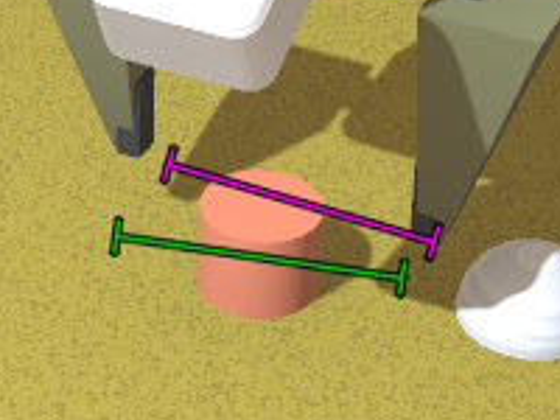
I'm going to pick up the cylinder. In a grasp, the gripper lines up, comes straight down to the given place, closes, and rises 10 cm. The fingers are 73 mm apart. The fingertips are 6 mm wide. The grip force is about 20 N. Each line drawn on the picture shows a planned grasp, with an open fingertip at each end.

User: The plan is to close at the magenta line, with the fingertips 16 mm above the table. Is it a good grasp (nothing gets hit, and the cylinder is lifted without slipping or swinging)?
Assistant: No.
